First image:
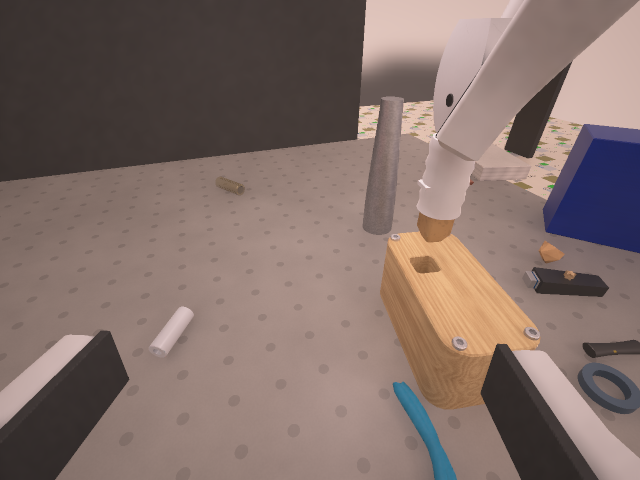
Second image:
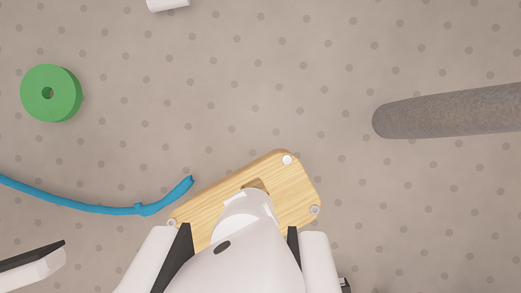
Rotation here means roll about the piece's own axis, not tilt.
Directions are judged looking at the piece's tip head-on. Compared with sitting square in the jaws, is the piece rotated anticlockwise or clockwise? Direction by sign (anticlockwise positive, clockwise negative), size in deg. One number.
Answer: -30.2
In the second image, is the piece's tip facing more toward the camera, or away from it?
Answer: away
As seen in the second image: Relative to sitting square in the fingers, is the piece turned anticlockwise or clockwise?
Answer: anticlockwise
